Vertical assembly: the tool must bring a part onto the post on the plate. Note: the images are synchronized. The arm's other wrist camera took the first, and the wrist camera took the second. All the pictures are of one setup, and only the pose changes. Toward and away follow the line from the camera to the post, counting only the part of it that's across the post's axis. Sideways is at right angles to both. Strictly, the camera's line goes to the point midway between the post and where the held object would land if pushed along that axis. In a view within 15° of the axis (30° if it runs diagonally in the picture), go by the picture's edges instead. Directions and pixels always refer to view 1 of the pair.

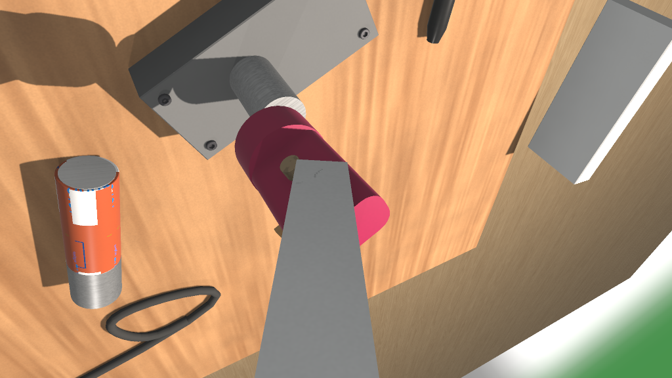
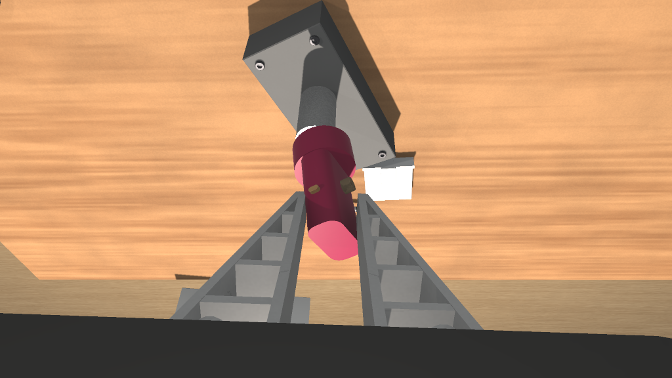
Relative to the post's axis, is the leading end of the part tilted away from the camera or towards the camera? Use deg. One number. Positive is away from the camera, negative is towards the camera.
8

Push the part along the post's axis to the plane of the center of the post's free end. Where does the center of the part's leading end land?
[256, 116]

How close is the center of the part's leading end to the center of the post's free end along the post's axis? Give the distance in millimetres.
13.3 mm

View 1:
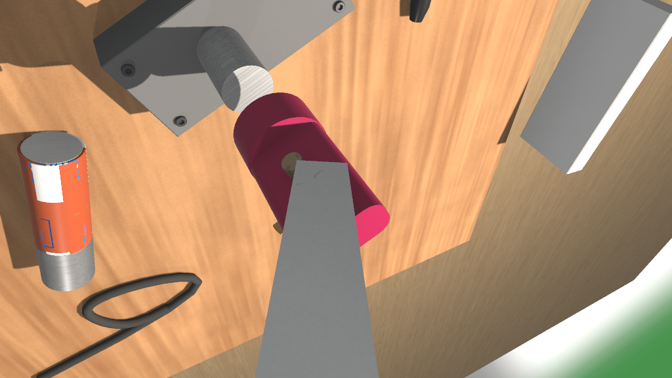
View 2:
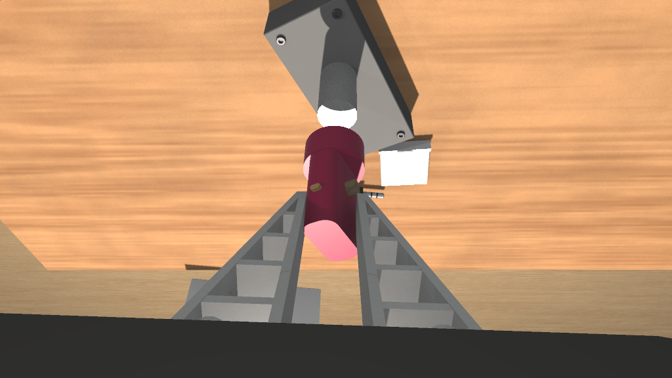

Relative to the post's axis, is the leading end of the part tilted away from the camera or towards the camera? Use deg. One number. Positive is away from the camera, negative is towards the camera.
0

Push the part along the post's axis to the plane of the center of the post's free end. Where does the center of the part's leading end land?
[248, 91]

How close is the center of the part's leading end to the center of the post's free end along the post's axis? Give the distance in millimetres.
19.7 mm

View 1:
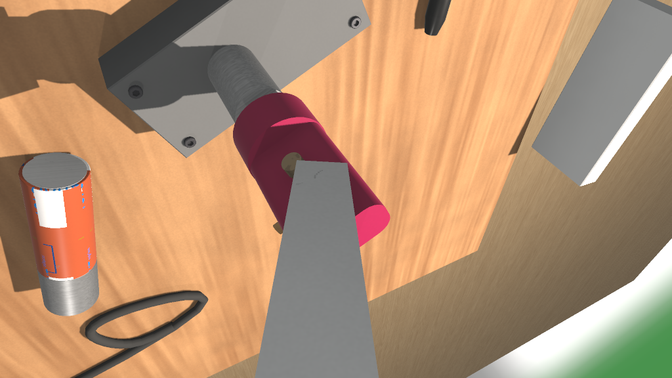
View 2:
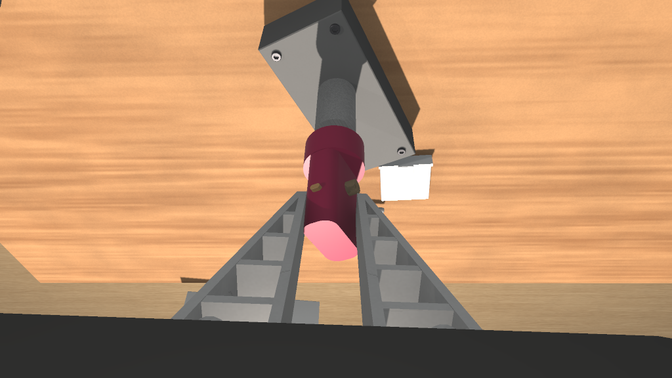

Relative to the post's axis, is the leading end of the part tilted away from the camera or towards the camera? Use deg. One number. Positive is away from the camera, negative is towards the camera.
0

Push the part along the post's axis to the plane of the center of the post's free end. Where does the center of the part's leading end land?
[262, 113]

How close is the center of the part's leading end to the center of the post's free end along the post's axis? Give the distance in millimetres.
7.2 mm

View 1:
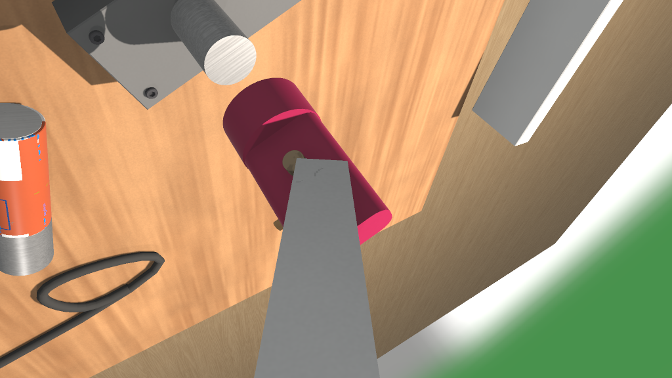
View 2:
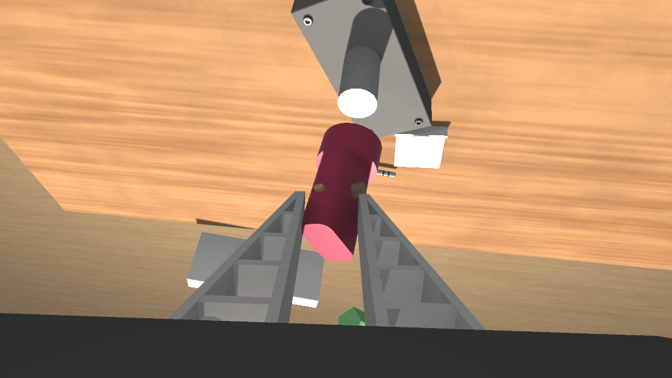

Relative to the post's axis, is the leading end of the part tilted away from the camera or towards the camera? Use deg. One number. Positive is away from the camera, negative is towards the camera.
-5

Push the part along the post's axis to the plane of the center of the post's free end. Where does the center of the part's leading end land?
[224, 62]

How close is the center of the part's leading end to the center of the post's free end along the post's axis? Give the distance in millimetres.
24.7 mm
